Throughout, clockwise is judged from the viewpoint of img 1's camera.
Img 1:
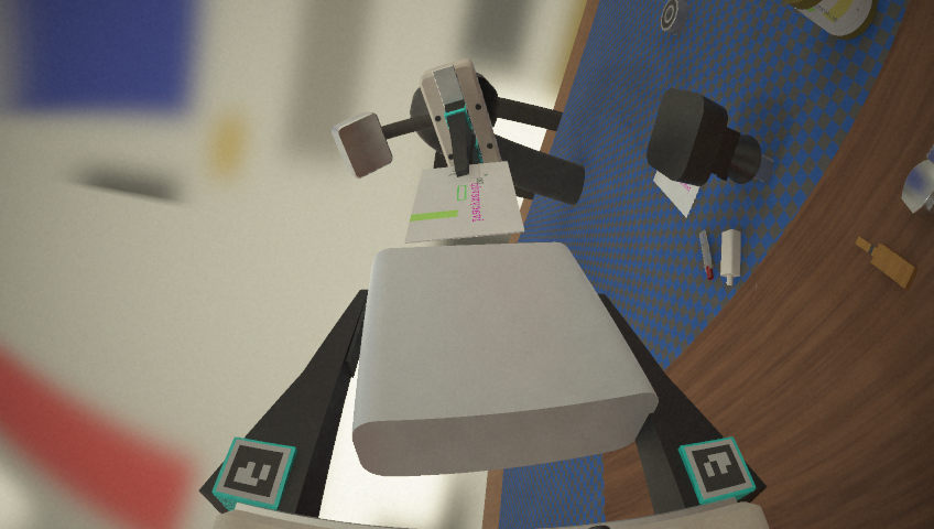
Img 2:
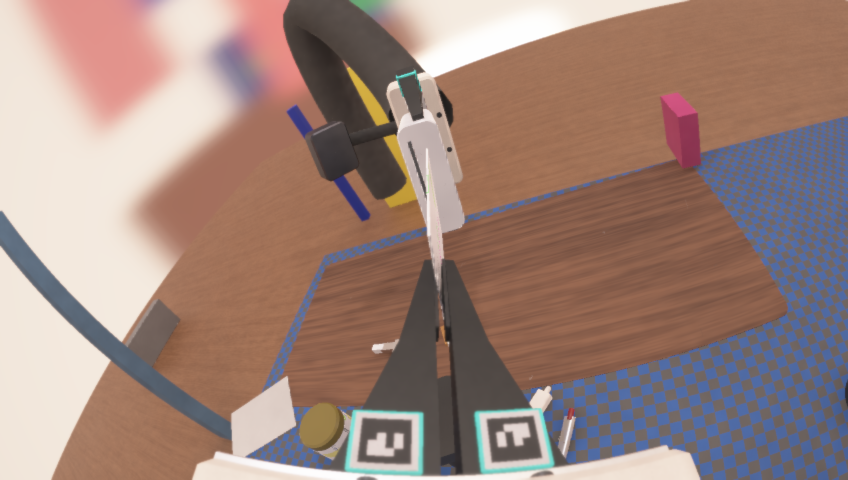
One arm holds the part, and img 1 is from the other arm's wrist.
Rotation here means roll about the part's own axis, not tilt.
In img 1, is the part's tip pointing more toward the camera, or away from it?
Toward
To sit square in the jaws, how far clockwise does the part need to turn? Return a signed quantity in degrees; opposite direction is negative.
-10.5
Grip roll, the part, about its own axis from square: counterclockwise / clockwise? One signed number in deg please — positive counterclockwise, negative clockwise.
-10.5
